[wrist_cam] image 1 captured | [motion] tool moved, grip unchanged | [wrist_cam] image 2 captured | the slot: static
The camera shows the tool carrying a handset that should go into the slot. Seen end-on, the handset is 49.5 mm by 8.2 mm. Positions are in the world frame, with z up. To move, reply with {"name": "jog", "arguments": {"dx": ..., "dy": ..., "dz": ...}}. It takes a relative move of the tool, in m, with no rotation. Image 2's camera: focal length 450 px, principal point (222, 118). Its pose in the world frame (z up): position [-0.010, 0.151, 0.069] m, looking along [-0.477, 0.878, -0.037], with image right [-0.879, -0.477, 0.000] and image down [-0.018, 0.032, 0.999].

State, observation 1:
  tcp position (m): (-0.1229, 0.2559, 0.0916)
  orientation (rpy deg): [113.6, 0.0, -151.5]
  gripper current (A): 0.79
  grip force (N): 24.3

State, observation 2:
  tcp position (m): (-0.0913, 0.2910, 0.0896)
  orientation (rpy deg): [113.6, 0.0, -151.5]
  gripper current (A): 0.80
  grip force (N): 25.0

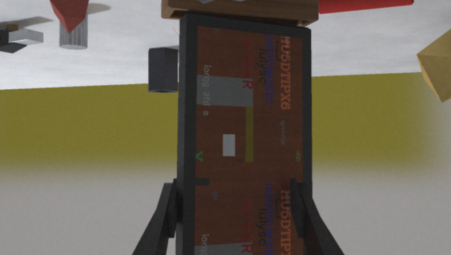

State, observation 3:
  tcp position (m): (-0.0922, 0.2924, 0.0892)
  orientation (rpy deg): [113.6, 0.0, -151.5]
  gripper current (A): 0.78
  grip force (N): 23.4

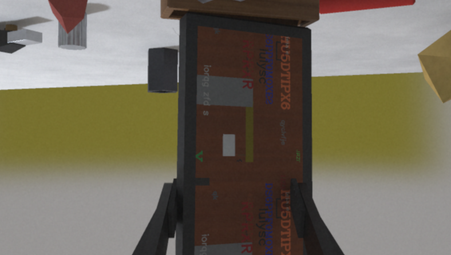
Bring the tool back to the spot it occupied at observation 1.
{"name": "jog", "arguments": {"dx": -0.0307, "dy": -0.0365, "dz": 0.0024}}
